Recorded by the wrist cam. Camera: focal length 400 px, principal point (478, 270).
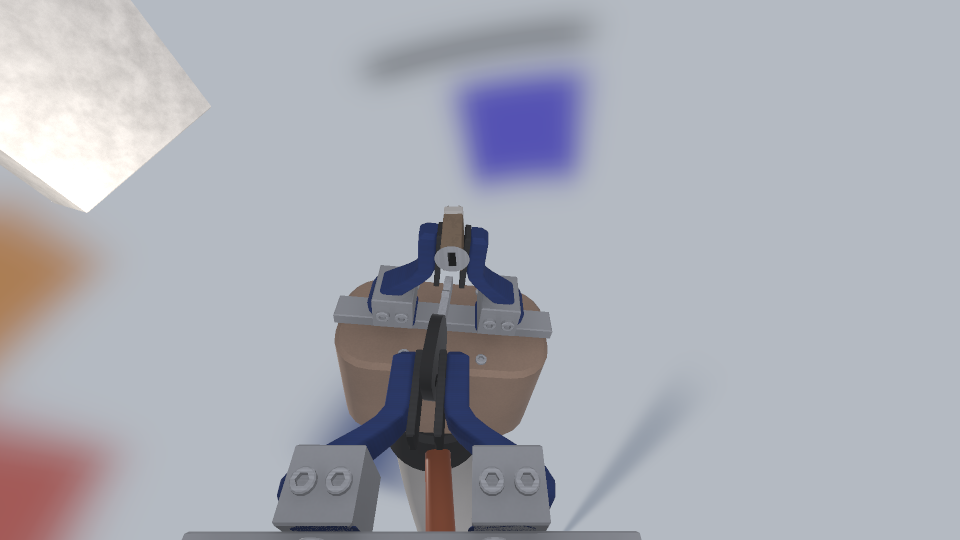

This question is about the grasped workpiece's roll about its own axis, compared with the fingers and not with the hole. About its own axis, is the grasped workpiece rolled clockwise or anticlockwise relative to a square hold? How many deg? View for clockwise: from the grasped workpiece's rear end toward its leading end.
1 deg anticlockwise
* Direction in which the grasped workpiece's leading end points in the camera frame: [0.11, -0.81, 0.57]
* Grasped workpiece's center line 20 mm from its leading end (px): (440, 327)
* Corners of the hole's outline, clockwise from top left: (447, 252), (455, 252), (456, 266), (448, 266)
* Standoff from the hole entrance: 4.8 mm
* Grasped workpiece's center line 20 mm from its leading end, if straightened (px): (446, 322)
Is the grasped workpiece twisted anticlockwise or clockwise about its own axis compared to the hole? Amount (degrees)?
2 deg clockwise
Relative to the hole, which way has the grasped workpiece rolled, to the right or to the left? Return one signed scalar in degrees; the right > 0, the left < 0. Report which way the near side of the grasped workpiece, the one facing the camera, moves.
2
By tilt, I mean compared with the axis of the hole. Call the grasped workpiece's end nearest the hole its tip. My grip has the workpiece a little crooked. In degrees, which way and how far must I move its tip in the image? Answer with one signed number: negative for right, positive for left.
6°
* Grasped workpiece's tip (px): (449, 277)
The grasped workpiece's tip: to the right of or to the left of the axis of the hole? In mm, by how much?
0.5 mm left
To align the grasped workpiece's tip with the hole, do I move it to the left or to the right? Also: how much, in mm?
0.5 mm right
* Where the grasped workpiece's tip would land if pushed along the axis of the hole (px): (450, 268)
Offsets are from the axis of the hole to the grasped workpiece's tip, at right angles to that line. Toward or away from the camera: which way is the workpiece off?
Away from the camera
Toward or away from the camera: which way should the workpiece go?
Toward the camera
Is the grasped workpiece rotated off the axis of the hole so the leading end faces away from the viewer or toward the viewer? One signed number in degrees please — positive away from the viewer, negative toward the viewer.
-10
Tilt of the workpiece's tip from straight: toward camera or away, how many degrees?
Toward, 10°
